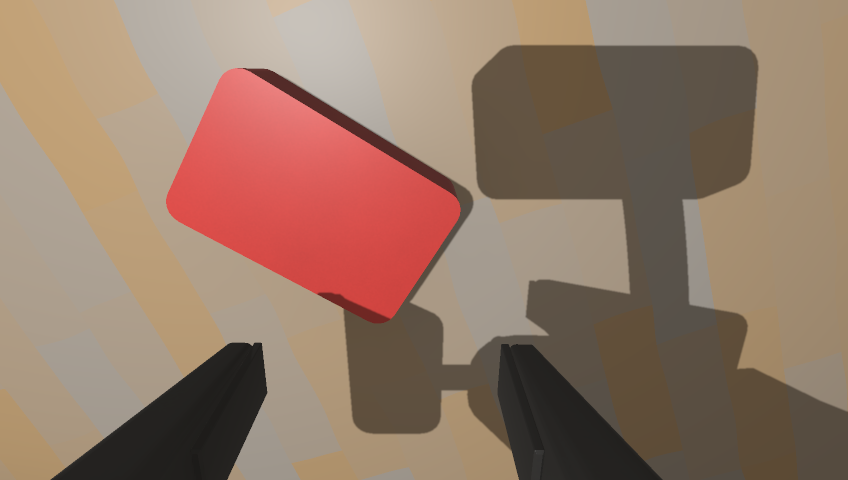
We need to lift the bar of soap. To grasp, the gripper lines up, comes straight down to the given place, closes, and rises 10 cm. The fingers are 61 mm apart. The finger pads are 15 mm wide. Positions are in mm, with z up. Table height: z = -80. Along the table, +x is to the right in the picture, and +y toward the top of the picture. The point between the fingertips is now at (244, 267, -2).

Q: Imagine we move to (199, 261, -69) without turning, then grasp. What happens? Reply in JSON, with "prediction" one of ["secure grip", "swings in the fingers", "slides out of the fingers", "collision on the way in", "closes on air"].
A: {"prediction": "collision on the way in"}

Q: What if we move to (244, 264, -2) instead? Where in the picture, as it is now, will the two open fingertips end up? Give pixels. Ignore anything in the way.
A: (266, 377) and (498, 378)

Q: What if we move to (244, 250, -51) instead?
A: (309, 328) and (474, 329)

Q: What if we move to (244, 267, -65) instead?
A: (314, 271) and (472, 273)

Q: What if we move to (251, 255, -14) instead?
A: (305, 379) and (514, 380)
